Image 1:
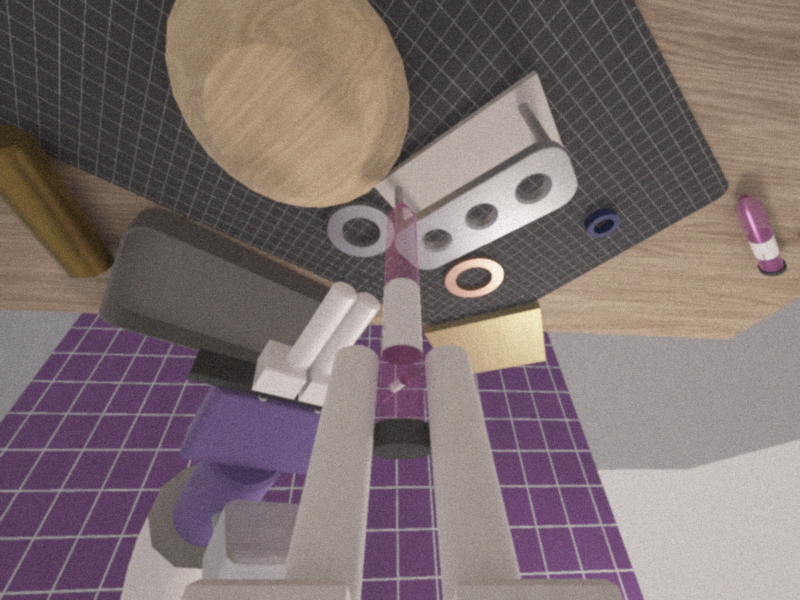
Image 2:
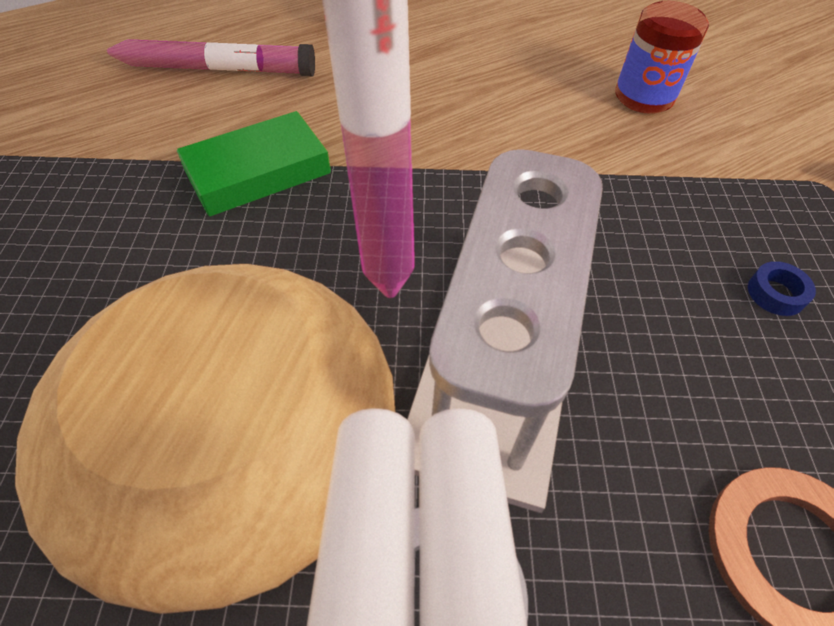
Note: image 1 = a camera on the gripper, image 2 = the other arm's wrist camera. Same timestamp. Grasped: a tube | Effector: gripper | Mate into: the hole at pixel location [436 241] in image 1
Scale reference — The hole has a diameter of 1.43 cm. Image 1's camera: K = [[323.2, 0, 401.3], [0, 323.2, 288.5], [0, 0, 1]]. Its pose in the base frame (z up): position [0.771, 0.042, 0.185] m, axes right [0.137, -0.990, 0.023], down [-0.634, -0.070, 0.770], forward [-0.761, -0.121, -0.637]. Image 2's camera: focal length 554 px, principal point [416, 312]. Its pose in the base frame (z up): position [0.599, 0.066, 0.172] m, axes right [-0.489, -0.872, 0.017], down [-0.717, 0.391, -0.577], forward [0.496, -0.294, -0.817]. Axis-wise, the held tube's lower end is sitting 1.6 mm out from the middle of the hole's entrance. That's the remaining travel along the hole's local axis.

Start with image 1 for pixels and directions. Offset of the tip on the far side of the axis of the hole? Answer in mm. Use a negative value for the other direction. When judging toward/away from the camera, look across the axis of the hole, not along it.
-27
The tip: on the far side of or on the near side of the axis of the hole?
near side
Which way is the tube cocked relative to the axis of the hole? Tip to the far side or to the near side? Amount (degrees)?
1° to the far side
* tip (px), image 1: [401, 204]
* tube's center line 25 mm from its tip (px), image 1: [401, 238]
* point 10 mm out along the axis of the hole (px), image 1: [438, 254]
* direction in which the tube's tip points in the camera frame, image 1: [0.00, -0.76, 0.65]
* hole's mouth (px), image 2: [507, 324]
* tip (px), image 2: [390, 292]
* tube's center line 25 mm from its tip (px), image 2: [384, 226]
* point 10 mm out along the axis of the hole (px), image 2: [513, 301]
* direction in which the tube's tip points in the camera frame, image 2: [0.01, 0.58, 0.82]
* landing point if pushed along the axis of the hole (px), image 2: [390, 296]
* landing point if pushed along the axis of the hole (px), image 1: [401, 202]
